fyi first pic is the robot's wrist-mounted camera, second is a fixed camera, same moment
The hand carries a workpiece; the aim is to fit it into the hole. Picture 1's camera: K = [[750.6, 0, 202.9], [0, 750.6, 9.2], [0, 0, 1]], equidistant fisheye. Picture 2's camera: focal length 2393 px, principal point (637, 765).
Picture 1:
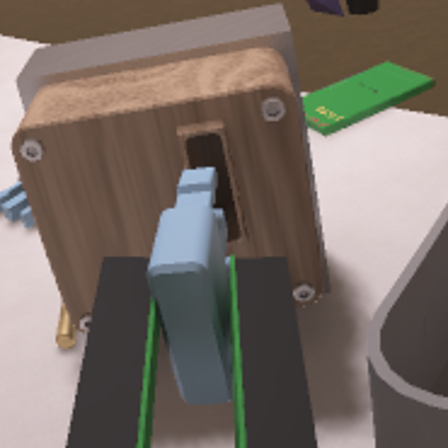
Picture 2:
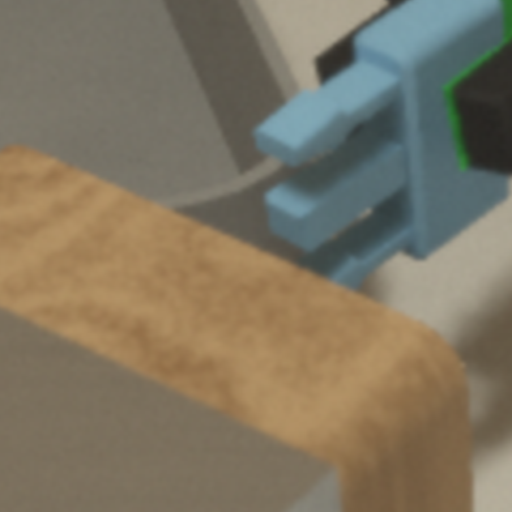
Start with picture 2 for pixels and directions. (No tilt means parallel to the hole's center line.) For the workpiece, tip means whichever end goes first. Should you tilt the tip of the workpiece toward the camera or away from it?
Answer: toward
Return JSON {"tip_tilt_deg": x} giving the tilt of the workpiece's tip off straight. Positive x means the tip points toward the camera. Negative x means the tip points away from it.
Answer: {"tip_tilt_deg": -3}
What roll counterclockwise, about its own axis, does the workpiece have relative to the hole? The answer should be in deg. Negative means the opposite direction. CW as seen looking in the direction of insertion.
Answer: -1
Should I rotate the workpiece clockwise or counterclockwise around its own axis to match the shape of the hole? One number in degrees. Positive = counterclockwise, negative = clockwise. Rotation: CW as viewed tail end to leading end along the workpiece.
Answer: 1
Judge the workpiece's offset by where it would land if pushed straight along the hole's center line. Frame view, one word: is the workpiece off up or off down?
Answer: up
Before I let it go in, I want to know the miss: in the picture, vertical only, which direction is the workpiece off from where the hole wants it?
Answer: Up
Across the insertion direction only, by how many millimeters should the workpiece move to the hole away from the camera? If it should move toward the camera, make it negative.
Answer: +3 mm
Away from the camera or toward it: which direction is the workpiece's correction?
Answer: Away from the camera.
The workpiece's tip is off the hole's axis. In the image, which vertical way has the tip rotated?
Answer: Up
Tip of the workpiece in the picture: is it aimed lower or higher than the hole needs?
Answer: higher
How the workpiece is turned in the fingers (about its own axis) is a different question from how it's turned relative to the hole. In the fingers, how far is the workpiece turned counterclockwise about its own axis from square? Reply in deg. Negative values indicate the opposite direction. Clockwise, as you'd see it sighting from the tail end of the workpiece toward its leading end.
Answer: 10
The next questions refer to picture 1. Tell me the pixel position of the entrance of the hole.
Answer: (213, 191)
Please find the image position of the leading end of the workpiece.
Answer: (209, 220)
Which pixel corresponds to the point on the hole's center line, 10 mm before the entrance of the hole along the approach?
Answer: (214, 214)
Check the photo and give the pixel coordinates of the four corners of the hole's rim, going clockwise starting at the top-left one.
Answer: (183, 138), (220, 131), (242, 239), (208, 245)
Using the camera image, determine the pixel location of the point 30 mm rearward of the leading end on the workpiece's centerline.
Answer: (196, 318)
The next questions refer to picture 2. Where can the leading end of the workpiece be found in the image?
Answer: (285, 225)
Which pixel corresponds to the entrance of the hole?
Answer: (186, 331)
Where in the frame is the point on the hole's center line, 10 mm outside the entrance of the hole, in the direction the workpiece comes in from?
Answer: (242, 286)
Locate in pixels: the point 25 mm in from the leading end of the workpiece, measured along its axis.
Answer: (424, 128)
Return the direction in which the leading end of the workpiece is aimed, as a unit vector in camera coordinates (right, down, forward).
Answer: [-0.61, 0.60, -0.52]
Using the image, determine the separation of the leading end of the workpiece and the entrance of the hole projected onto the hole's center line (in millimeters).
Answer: 18 mm
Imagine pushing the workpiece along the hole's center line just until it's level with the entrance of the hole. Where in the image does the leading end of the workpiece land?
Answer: (184, 305)
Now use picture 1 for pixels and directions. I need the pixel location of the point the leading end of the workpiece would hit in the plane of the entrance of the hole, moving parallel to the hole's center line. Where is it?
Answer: (209, 176)
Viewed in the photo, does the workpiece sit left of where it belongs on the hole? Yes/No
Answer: Yes
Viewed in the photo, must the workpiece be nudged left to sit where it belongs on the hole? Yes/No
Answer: No
